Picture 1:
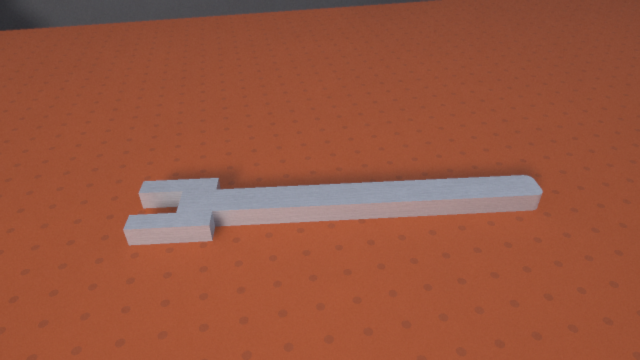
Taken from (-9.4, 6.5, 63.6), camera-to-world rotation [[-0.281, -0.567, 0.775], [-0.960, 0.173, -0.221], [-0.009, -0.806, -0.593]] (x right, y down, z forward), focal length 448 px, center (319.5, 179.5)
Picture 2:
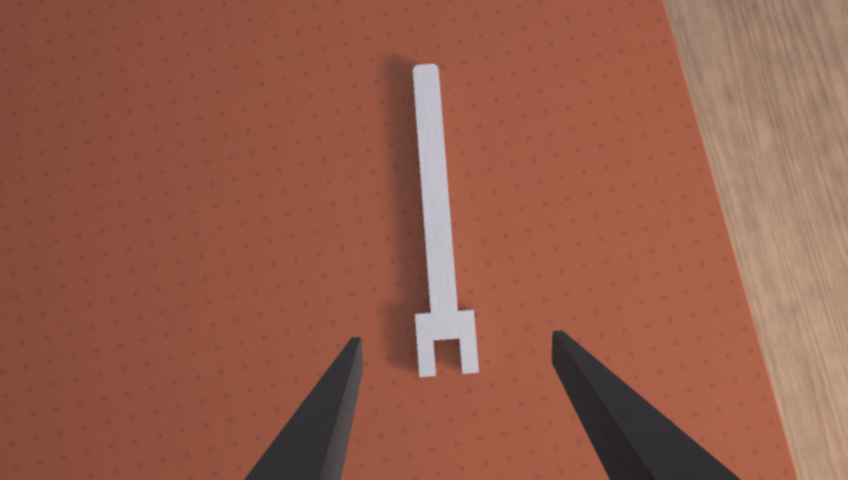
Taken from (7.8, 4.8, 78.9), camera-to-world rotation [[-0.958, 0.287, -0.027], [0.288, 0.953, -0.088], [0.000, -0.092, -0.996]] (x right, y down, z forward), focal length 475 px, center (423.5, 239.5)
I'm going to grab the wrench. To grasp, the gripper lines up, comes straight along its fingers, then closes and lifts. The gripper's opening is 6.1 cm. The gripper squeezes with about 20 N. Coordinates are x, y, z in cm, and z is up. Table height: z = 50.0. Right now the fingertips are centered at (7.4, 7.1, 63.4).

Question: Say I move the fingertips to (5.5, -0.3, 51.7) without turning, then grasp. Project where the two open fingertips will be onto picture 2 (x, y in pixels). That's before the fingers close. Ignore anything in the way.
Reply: (384, 188) and (489, 185)

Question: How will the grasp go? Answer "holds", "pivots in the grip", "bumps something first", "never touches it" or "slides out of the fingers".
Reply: never touches it

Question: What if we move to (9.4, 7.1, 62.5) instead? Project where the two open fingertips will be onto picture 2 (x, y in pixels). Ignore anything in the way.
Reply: (309, 365) and (489, 359)

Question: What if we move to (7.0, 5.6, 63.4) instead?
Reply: (360, 304) and (548, 298)
